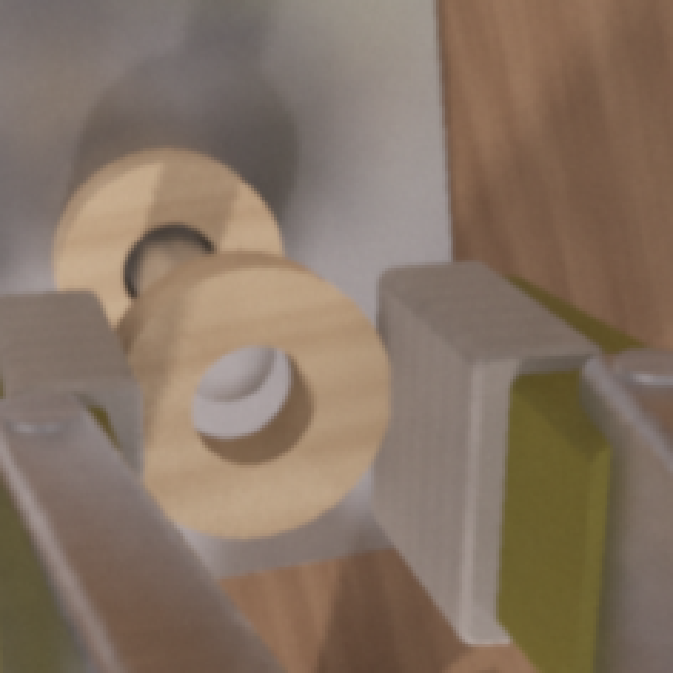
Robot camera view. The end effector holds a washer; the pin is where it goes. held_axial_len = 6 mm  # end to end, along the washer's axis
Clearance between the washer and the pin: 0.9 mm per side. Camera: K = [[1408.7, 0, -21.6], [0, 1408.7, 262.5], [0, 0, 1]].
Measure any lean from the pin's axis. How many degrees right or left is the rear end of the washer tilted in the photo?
3° right.
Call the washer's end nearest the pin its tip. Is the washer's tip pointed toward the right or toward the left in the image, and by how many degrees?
Toward the left, 3°
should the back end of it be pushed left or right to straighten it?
left
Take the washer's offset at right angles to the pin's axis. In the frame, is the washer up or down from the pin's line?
It's down from the line in the frame.
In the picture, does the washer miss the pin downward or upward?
It misses downward in the picture.
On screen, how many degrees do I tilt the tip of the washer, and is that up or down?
3°, up
